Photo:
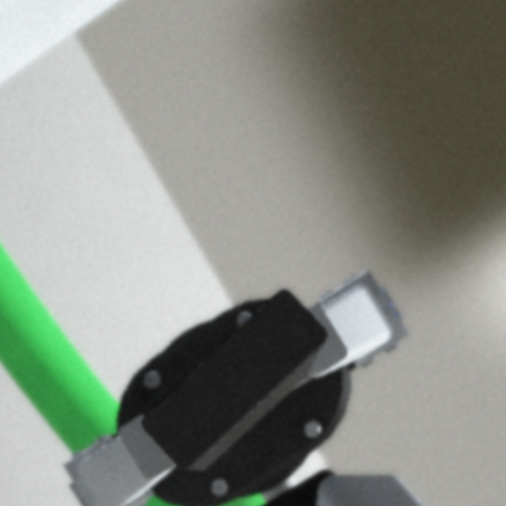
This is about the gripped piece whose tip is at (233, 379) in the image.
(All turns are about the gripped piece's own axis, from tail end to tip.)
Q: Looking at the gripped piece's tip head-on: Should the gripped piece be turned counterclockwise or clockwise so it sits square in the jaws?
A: Clockwise

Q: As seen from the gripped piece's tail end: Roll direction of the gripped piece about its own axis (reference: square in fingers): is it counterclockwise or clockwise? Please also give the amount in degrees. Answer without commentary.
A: Clockwise, 11°
